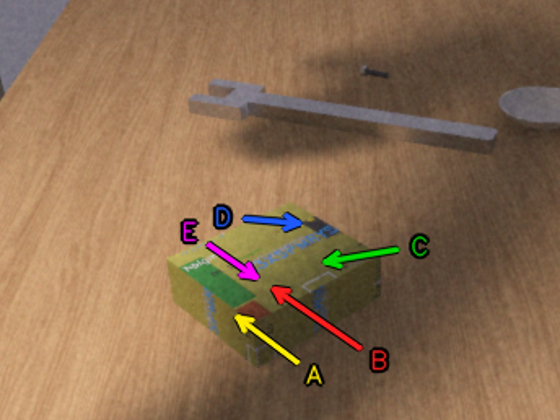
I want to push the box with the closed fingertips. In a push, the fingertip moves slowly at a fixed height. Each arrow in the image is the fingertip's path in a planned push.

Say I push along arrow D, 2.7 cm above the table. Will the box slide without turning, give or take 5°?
No
